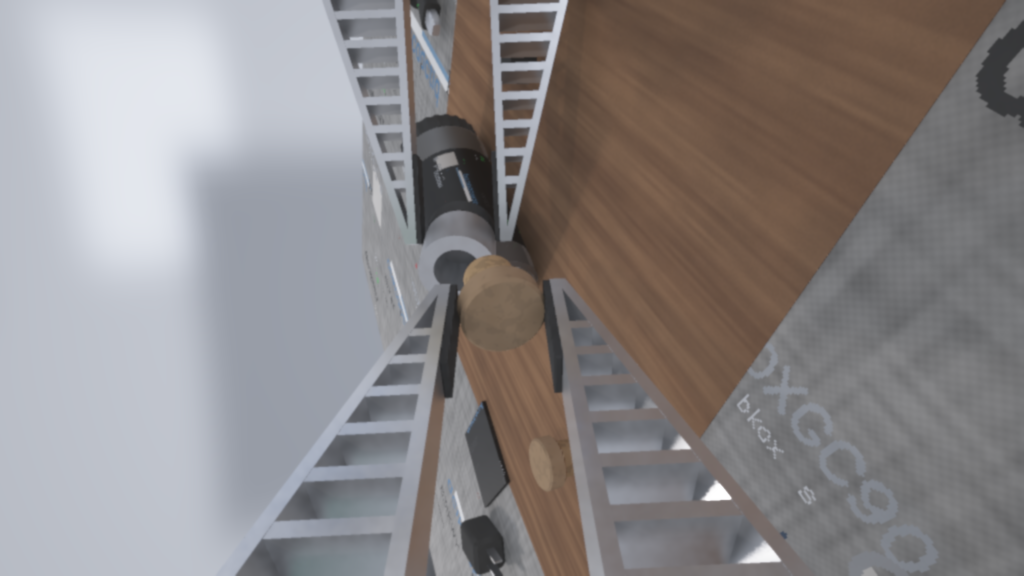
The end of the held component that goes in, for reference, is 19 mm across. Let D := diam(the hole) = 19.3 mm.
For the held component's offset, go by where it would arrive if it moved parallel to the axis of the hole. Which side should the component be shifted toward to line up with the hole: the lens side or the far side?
the far side
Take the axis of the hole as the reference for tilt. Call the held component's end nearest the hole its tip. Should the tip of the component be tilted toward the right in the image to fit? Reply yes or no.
yes
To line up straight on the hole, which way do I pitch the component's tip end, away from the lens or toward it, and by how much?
Toward the lens, 2°
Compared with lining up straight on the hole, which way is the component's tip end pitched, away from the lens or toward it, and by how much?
Away from the lens, 2°
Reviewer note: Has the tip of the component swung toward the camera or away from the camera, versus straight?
The tip has swung 2° away from the camera.
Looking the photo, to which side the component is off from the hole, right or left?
Right
